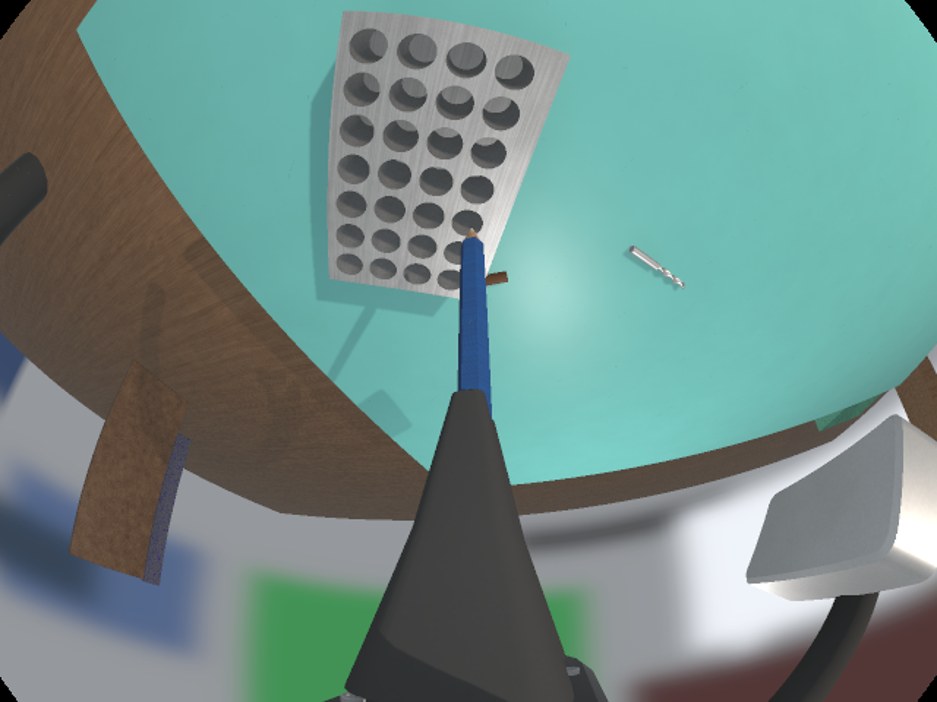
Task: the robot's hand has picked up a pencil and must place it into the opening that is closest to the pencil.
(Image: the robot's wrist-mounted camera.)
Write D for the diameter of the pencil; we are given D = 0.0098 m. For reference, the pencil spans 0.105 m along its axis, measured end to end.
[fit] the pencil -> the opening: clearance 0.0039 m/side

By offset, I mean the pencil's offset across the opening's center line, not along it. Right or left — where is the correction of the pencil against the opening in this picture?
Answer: Right
